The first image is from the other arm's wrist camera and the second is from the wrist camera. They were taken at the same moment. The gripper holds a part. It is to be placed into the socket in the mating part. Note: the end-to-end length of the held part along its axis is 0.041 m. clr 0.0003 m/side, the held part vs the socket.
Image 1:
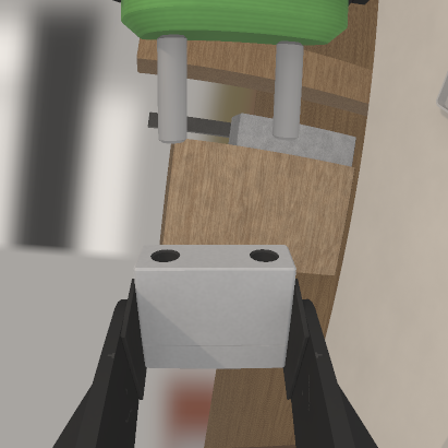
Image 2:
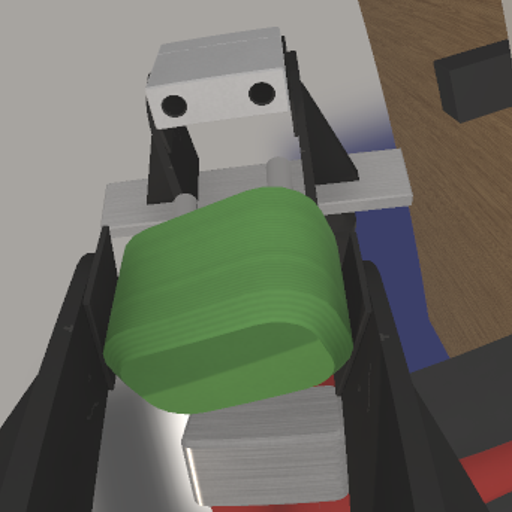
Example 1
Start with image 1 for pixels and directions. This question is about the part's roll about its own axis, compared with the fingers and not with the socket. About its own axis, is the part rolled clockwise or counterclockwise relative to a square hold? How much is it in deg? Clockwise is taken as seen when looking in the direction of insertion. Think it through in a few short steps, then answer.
Across its tip, its midline runs from [159, 142] to [296, 138]
Square in the fingers, that would run from [162, 136] to [304, 144]
So it's rolled about 28° counterclockwise
=> counterclockwise, 28°

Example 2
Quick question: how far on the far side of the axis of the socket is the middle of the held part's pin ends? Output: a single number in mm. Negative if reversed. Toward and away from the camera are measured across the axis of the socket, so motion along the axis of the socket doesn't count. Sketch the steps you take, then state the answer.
Image 1: tip at [231, 139], socket at [214, 255]
Image 2: tip at [230, 183], socket at [217, 100]
Let g be the gap along the axis, d the offset away from image 1's camera, and s the offset to the right in image 1
s ≈ 2.8 mm
In image 1 it looks 18.5 mm out along the axis: 0.9 g + 0.43 d - 0.01 s = 18.5
In image 2 it looks 14.9 mm out along the axis: 0.49 g - 0.84 d - 0.23 s = 14.9
Solving: g = 23.0 mm, d = -5.1 mm
=> -5.1

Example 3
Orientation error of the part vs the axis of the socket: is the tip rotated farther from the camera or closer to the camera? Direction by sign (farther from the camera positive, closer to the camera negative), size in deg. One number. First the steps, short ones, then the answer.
If it were straight, the part would be seen about 81° from end-on
It's seen about 81° from end-on
Its back end leans 81 - 81 = 0°
=> 0

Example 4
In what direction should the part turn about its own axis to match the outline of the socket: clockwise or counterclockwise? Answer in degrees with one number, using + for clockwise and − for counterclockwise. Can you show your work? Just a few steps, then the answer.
Across its tip, its midline runs from [159, 142] to [296, 138]
Matched to the socket, that would run from [158, 138] to [303, 142]
So it's rolled about 17° counterclockwise
=> 17
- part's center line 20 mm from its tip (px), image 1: [234, 14]
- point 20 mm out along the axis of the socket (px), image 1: [214, 151]
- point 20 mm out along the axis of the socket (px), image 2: [211, 153]
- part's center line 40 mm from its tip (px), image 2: [225, 371]
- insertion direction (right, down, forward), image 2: [0.04, -0.66, 0.75]
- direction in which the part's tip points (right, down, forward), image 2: [0.02, -0.67, 0.74]
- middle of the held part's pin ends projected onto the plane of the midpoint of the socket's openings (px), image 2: [234, 118]
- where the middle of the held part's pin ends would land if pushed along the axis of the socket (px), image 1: [229, 267]
